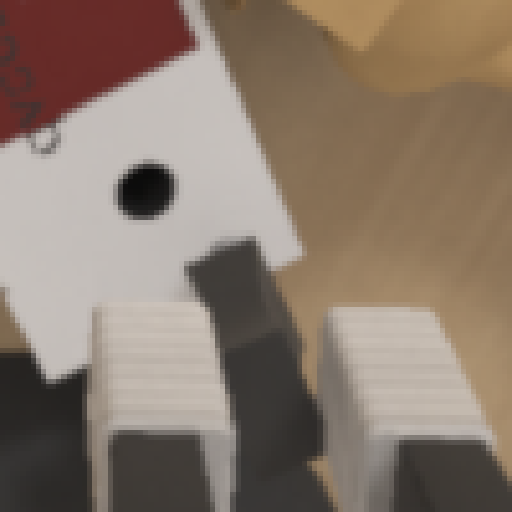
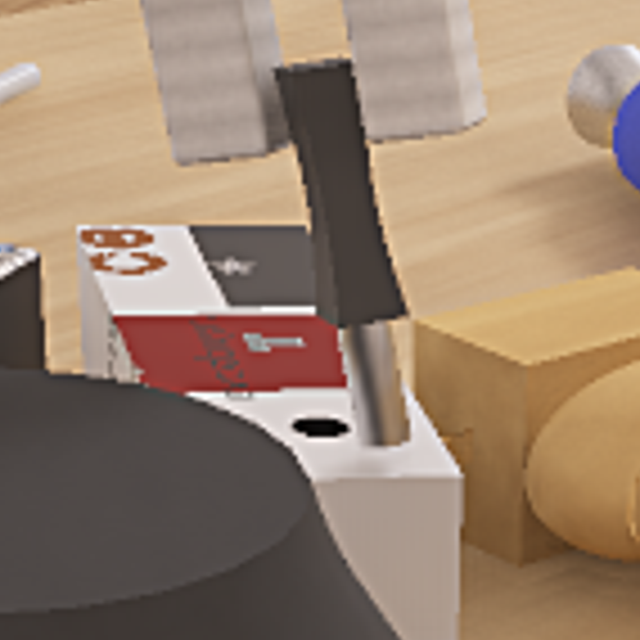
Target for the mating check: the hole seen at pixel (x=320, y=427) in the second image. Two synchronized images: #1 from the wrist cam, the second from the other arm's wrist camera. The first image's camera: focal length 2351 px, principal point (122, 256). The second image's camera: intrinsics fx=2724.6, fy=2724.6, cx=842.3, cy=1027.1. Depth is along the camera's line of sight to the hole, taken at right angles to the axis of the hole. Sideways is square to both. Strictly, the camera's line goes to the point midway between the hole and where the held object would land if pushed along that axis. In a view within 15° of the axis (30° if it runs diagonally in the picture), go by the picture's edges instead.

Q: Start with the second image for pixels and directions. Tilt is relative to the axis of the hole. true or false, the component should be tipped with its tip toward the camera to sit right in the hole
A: false
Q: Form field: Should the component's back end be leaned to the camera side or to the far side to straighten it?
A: The back end should be leaned 10° to the camera side.
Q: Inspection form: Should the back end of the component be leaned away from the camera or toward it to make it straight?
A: The back end should be leaned 10° toward the camera.
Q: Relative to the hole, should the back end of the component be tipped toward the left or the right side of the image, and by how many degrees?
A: Toward the right side, 11 degrees
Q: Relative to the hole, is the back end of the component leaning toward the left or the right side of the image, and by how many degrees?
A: Toward the left side, 11 degrees
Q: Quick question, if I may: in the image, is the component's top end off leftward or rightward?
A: It is off 11° leftward.
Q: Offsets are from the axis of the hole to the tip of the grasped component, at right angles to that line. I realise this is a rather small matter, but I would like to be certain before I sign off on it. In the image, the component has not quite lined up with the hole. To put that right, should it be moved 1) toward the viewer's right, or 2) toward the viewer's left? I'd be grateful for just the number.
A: 2
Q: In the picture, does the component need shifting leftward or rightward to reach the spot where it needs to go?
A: It needs shifting leftward.
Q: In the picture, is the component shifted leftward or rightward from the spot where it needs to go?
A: It's shifted rightward.
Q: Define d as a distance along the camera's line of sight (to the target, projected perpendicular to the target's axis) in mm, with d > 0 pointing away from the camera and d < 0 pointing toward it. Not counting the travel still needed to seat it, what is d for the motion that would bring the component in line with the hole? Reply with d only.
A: 7.7
